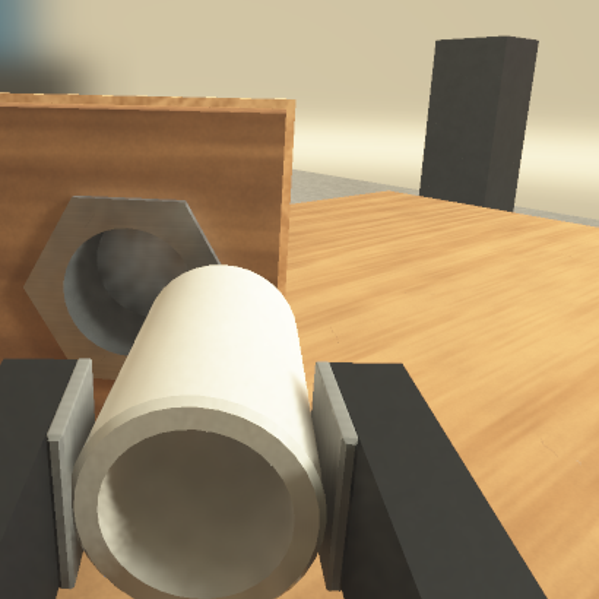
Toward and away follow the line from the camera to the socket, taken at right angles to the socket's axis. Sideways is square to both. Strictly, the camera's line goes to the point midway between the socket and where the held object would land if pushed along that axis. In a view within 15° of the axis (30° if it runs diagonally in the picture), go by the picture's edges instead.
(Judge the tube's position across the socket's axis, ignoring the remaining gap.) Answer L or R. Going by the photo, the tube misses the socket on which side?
R
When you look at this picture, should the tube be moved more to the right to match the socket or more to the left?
left
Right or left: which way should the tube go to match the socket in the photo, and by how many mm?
Left, 20.9 mm
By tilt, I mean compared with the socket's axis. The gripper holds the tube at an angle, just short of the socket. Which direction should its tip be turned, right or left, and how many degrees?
Right, 2 degrees
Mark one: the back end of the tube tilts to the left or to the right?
right
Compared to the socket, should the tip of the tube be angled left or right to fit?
Right.
